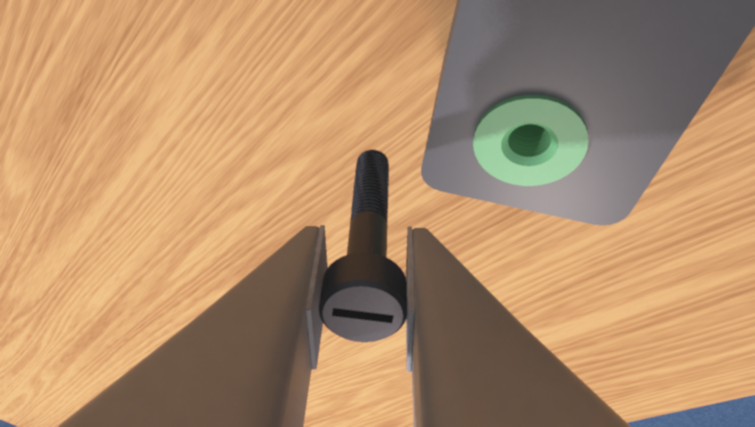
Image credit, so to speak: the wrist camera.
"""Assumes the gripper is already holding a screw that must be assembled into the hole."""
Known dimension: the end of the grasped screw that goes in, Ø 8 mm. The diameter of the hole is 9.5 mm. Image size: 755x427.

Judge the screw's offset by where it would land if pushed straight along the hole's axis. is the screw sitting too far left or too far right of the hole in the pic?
too far left
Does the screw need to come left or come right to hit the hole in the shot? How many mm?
Right, 35 mm
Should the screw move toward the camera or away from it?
toward
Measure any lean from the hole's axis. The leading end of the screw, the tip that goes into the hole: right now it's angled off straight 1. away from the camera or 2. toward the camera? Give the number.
1
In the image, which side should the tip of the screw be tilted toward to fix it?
Right
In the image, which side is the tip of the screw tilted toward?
Left
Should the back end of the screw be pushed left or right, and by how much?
Left, 9°
